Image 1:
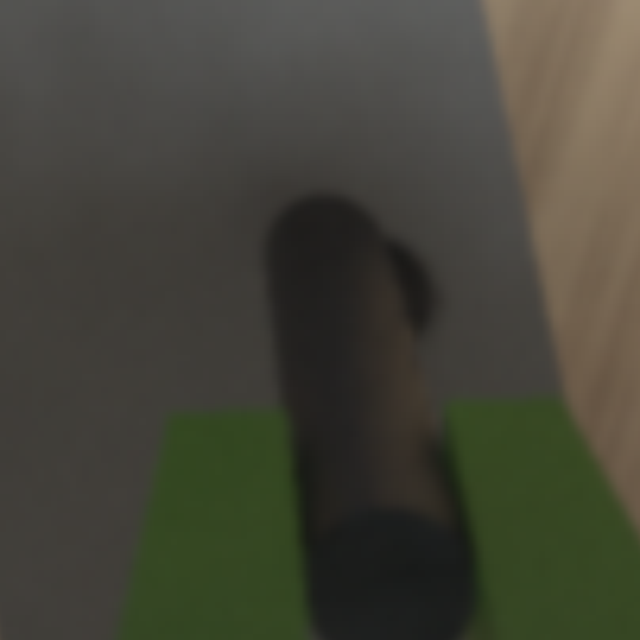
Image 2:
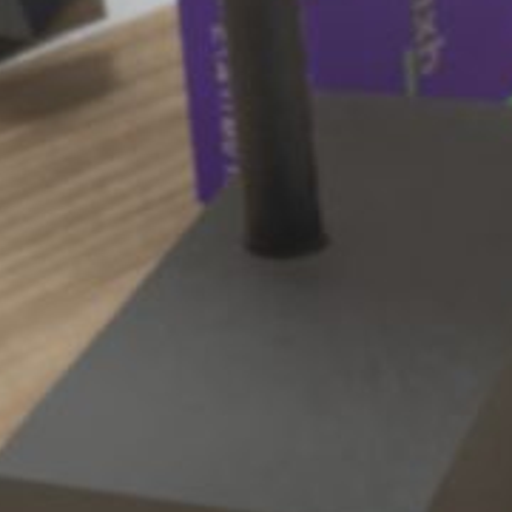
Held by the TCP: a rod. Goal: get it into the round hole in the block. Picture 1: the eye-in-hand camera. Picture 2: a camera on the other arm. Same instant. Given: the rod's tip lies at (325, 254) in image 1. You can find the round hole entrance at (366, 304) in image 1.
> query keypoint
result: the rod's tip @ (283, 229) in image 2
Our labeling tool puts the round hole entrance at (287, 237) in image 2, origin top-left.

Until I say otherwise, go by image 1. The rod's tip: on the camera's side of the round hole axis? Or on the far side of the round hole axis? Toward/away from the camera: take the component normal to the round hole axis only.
camera's side

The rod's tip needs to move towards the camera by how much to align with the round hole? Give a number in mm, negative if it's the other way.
-6.3

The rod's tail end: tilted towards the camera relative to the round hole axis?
yes

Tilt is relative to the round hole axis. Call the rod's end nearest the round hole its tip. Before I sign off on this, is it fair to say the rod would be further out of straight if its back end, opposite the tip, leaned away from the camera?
No

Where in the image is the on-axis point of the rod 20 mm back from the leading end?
(346, 363)

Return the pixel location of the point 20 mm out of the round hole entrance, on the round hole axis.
(401, 434)

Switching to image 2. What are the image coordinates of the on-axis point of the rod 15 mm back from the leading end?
(272, 114)

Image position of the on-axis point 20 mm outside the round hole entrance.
(273, 81)

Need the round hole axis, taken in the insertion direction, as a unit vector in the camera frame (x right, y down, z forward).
[0.09, 0.93, 0.35]

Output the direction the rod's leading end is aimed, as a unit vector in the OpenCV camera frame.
[0.10, 0.90, 0.41]

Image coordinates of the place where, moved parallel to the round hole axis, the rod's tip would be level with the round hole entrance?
(286, 263)

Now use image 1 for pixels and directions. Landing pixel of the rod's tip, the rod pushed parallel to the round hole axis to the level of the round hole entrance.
(319, 231)

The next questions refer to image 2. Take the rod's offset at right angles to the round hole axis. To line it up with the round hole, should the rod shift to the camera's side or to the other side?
the other side

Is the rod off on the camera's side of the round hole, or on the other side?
the camera's side
